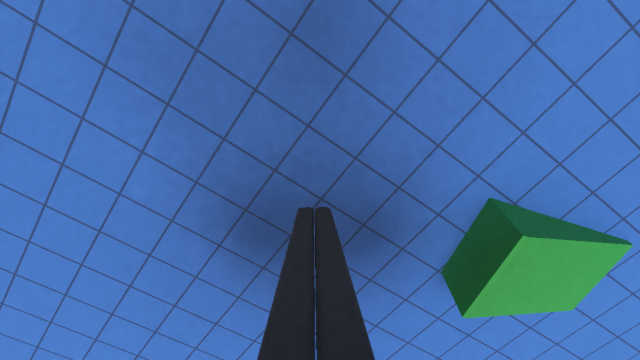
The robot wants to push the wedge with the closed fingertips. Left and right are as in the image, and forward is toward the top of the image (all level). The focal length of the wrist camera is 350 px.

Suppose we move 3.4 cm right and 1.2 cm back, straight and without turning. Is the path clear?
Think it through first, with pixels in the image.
Path of the gripper's tip: (314, 220) to (415, 250)
Height above the table: 1.8 cm to 1.8 cm
Nothing is in the way.
Answer: Yes

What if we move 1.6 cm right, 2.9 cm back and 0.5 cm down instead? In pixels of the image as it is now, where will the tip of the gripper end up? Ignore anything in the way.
(357, 278)
